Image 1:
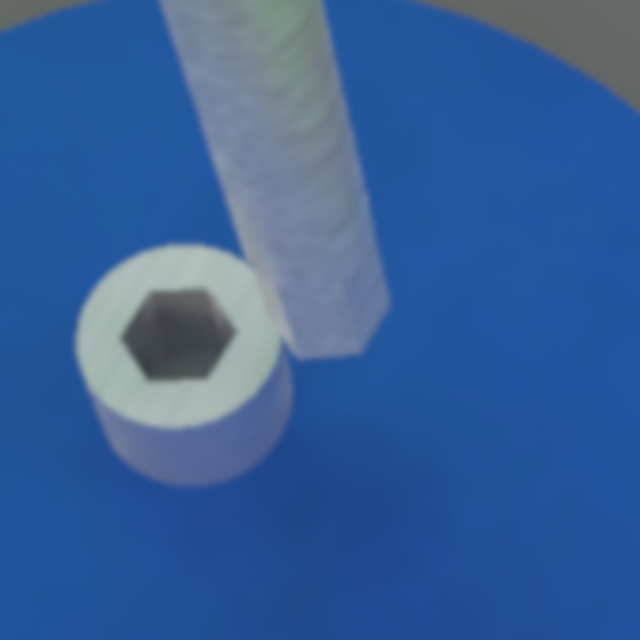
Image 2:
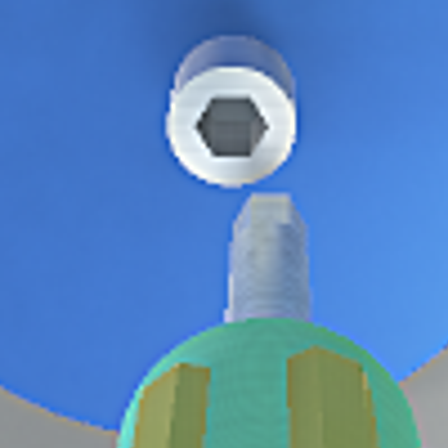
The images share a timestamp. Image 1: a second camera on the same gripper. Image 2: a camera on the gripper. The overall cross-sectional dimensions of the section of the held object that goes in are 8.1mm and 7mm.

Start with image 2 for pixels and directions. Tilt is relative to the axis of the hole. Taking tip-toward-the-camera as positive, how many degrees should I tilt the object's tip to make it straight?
6 degrees
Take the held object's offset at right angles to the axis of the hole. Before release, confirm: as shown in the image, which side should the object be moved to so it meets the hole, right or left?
Left
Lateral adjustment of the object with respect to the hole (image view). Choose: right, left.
Left
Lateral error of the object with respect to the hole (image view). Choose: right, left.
Right
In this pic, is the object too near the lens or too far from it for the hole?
Too far
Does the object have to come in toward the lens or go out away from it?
in
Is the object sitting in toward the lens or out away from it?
out
